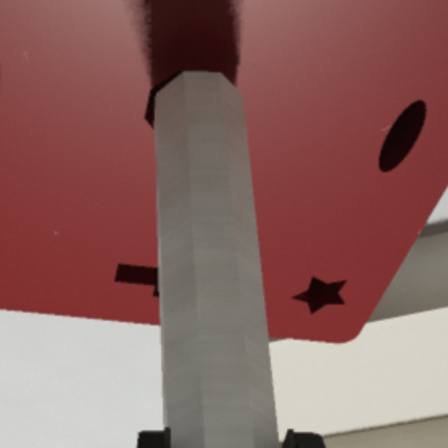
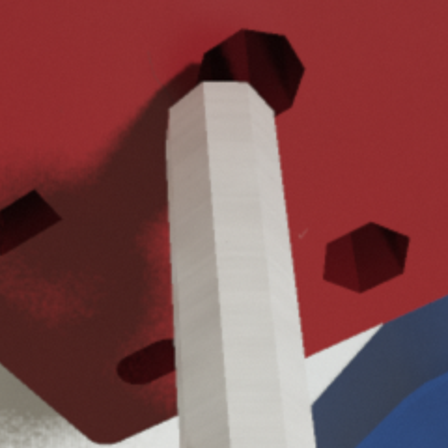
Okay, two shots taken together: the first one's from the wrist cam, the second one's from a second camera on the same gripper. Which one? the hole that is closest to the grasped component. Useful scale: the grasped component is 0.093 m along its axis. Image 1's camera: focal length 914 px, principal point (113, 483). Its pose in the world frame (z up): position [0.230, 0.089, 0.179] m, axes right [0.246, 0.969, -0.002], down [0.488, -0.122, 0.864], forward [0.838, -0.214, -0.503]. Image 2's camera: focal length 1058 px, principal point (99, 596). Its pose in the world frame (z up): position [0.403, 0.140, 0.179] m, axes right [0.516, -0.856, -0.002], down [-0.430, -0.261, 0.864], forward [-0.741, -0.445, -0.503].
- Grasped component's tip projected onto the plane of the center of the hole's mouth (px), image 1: (195, 83)
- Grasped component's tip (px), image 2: (218, 129)
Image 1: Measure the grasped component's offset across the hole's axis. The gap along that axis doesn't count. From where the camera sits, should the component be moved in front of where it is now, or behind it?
behind
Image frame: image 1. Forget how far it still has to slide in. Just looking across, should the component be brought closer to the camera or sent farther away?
farther away
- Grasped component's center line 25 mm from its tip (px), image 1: (204, 217)
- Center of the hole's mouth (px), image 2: (248, 80)
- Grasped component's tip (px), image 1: (197, 110)
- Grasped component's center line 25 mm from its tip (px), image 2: (229, 255)
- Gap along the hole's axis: 7 mm
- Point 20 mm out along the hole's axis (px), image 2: (259, 175)
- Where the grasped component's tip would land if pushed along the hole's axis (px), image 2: (216, 99)
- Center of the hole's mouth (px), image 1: (187, 109)
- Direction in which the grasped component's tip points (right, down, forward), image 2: [0.00, -0.86, 0.50]
